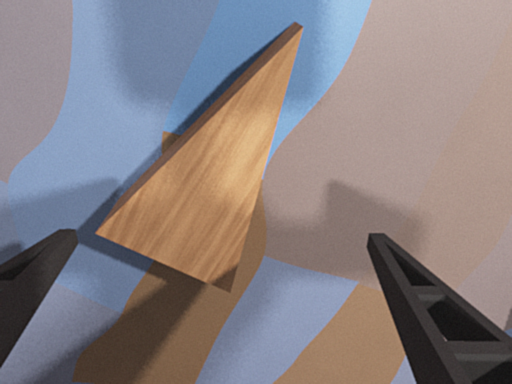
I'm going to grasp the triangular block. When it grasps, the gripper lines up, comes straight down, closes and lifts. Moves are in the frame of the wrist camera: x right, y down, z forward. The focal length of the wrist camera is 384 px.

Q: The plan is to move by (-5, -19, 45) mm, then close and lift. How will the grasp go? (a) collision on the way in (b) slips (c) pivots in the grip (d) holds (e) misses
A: d

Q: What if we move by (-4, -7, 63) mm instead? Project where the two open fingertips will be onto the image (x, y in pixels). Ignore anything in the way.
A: (131, 204) and (319, 207)

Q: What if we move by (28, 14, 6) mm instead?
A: (175, 277) and (451, 281)
